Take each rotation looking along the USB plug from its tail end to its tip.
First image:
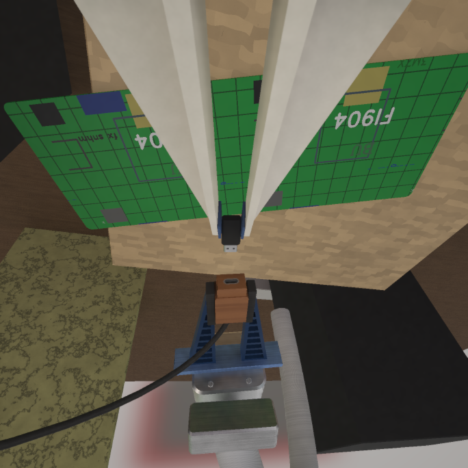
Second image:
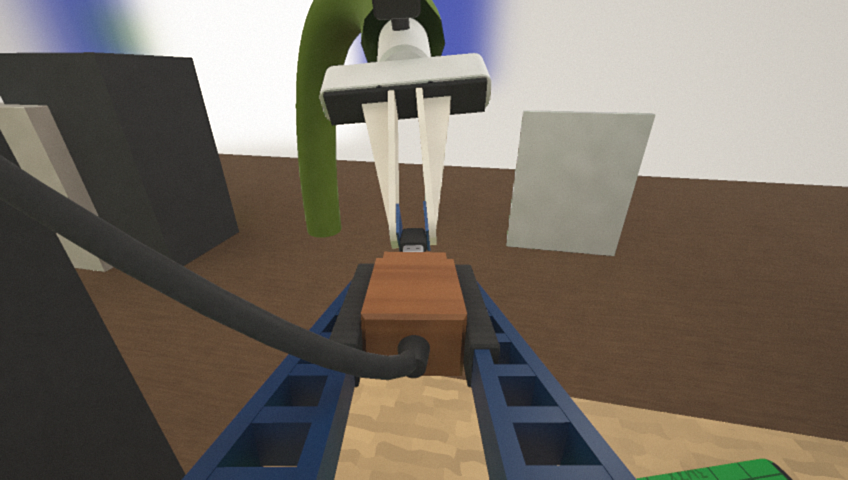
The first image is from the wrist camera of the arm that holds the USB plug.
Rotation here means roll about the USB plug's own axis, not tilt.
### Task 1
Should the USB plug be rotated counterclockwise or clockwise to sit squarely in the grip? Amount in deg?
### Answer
Clockwise, 3.9°

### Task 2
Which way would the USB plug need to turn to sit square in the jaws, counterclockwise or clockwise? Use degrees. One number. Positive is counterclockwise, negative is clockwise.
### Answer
-3.9

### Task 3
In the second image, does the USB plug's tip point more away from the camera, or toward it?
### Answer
Toward
